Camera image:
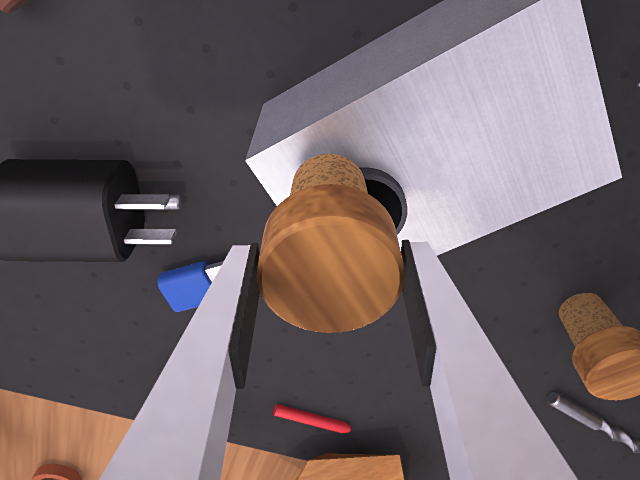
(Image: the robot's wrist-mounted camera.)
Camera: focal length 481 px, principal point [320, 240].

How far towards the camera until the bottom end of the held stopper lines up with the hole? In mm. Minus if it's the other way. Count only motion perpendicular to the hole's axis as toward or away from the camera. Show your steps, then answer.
Tip at [328, 187], hole at [363, 214]
Gap along the axis ≈ 1.6 mm
Pushed straight in, it lands at [328, 184]
Its miss has a component of 32.6 px towards the camera
Scale that way ≈ 3.64 px/mm
Offset = 32.6 / 3.64 = 9.0 mm
Final answer: -9.0
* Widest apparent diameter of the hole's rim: 78 px
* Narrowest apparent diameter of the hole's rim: 66 px
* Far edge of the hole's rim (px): [365, 246]
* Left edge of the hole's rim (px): [324, 217]
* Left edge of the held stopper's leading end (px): [292, 190]
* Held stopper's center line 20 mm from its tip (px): [329, 234]
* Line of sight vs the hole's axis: 31°
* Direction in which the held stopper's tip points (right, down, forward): [0.01, -0.56, 0.83]
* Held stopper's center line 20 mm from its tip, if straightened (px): [329, 234]
